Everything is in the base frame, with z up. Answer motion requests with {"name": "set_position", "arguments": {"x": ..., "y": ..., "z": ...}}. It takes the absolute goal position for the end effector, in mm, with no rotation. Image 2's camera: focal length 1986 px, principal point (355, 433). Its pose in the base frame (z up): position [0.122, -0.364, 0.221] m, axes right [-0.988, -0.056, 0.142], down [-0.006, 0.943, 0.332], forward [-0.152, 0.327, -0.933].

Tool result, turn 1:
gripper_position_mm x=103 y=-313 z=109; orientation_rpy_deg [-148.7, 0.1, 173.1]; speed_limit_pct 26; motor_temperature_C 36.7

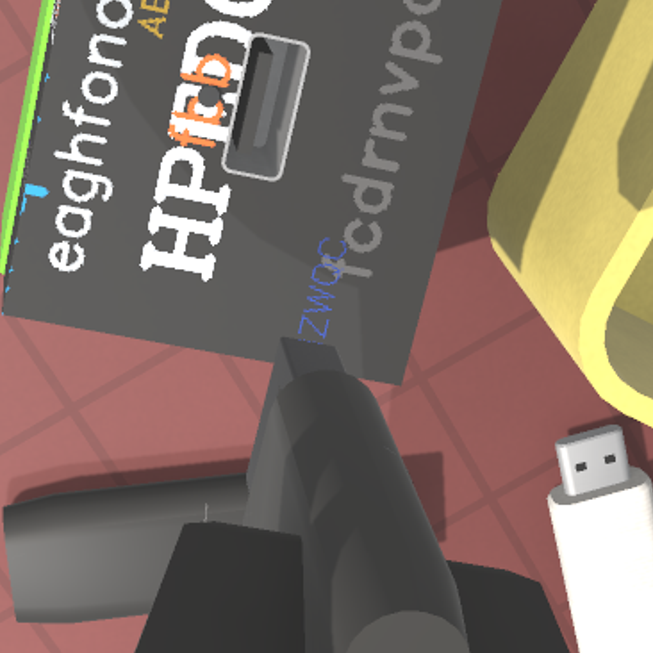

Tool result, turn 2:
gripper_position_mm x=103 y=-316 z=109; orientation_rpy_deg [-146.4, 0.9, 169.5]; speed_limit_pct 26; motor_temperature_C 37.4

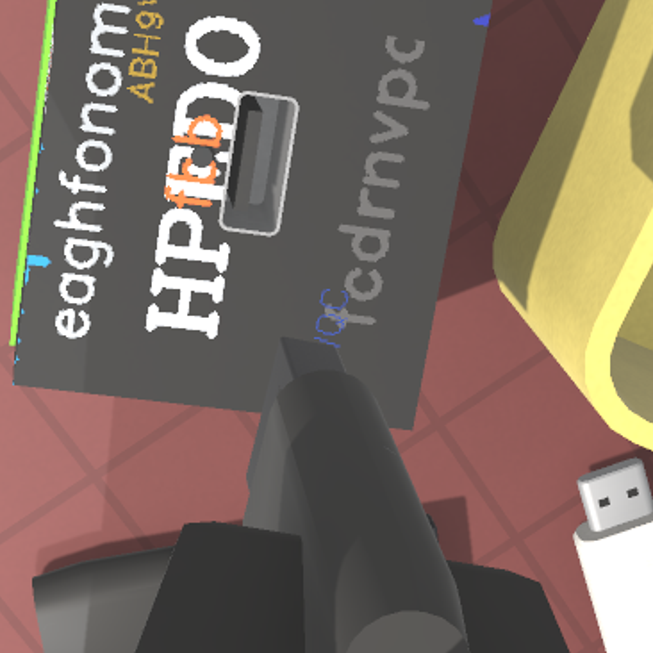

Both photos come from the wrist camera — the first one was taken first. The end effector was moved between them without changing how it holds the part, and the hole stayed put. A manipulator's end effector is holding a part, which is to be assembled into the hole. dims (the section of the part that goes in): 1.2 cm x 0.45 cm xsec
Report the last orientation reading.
[-146.4, 0.9, 169.5]
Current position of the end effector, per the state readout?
x=103 y=-316 z=109
